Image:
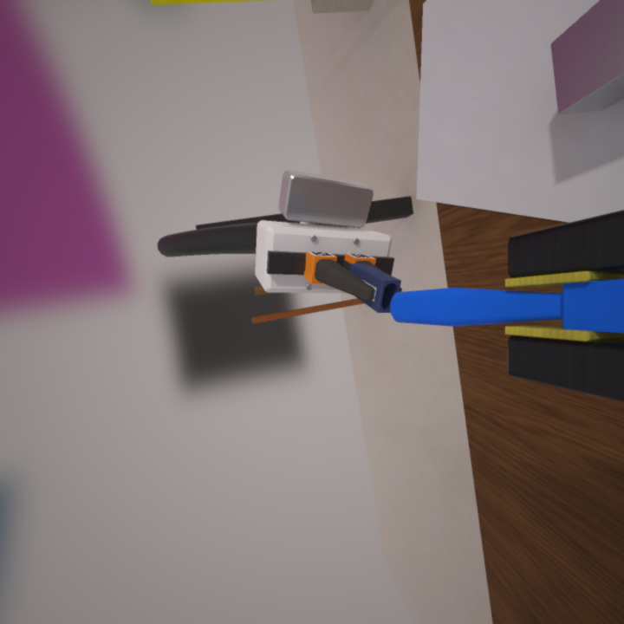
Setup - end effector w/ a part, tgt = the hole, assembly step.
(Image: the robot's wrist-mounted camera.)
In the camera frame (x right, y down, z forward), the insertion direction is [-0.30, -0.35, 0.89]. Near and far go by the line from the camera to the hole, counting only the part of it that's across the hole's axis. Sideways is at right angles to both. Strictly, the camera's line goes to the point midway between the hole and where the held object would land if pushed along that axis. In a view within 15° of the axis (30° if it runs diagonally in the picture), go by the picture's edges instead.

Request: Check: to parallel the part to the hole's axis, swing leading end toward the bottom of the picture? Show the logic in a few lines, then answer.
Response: Leading end at [394, 307]
50 mm back along its center line: [484, 306]
If it were straight, that would be at [476, 358]
The difference has a component of 48.3 px toward the top of the picture
At about 3.2 px/mm, that's 48.3 / 3.2 = 15.1 mm
Its back end leans asin(15.1 / 50) = 18° that way, so its leading end points toward the bottom of the picture
So: No
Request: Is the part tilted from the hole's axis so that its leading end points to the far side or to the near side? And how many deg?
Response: Far side, 9°
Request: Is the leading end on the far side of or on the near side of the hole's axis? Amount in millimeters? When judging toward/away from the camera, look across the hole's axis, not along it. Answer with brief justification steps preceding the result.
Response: Leading end at [394, 307], hole at [389, 296]
Gap along the axis ≈ 18.4 mm
Pushed straight in, it lands at [375, 295]
Its miss has a component of 12.5 px to the near side
Scale that way ≈ 1.58 px/mm
Offset = 12.5 / 1.58 = 7.9 mm
So: Near side, 7.9 mm
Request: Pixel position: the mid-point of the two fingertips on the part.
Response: [522, 306]
